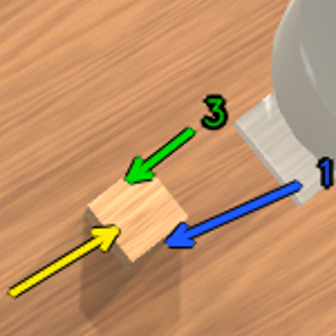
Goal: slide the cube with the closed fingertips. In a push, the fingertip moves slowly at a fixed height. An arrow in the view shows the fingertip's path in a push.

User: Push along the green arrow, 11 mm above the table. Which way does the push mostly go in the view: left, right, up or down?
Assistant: left

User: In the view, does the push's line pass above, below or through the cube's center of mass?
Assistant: Above it

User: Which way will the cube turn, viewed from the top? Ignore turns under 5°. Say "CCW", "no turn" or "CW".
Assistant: CCW
